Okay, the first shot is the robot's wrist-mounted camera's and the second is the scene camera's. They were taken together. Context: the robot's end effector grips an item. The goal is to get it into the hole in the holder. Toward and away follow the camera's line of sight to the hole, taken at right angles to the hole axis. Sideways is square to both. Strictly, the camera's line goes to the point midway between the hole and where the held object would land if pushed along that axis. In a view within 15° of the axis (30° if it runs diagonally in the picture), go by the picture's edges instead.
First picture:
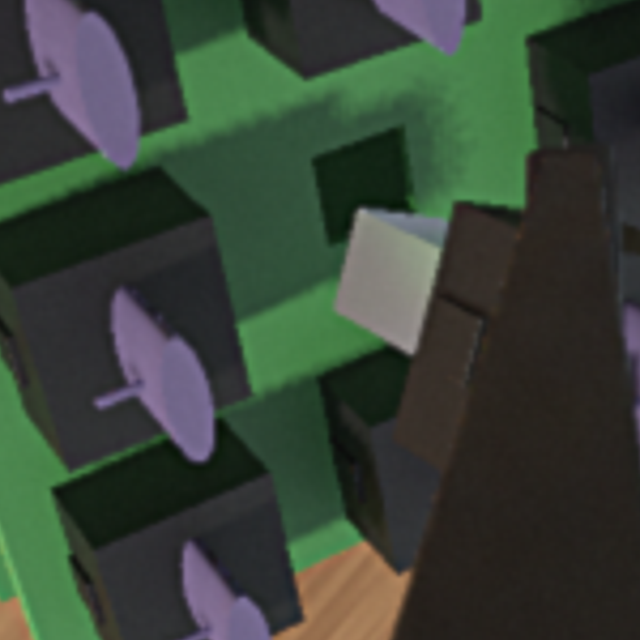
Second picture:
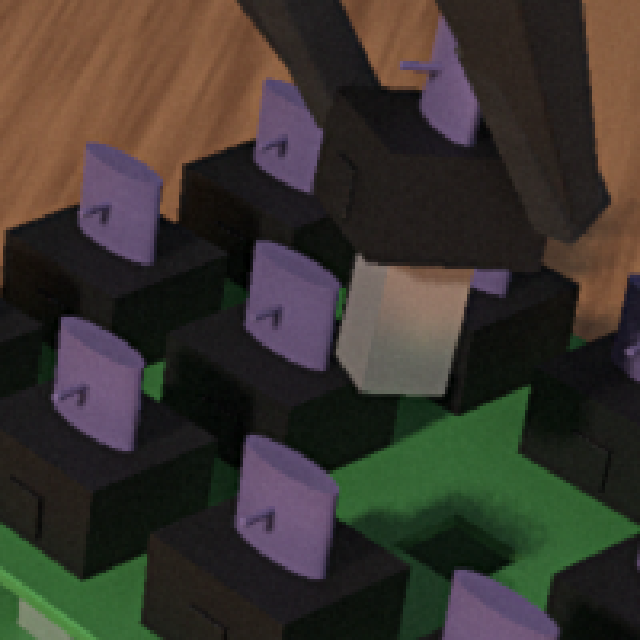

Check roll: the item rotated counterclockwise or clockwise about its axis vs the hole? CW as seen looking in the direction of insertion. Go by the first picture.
clockwise
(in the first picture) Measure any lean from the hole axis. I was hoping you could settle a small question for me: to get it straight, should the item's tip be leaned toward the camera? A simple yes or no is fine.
No
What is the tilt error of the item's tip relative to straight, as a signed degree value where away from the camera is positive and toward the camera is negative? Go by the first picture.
-3°
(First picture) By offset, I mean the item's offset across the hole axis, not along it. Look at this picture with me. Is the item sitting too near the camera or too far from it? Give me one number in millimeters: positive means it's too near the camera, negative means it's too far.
+12.4 mm
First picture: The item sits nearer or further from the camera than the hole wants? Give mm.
Nearer, 12.4 mm.
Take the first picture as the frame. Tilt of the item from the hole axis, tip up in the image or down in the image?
down
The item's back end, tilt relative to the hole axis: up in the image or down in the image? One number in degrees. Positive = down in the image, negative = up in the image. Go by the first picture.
-9
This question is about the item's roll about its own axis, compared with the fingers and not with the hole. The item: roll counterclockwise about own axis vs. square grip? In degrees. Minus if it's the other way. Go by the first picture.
-29
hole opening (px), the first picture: (365, 185)
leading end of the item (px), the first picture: (385, 262)
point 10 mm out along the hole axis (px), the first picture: (405, 218)
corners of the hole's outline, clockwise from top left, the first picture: (310, 157), (403, 123), (417, 212), (328, 247)
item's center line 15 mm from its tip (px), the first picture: (474, 308)
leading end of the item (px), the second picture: (388, 376)
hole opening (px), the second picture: (458, 550)
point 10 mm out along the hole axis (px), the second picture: (470, 488)
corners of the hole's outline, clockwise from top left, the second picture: (391, 543), (457, 513), (526, 557), (460, 588)
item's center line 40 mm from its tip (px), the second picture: (457, 81)
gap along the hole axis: 27.8 mm
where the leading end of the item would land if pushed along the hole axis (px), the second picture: (359, 552)
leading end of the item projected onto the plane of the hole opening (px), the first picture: (271, 164)
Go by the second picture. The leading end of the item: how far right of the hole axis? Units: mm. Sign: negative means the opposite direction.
-12.7
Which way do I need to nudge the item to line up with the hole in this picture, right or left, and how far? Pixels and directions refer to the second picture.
Right, 12.7 mm
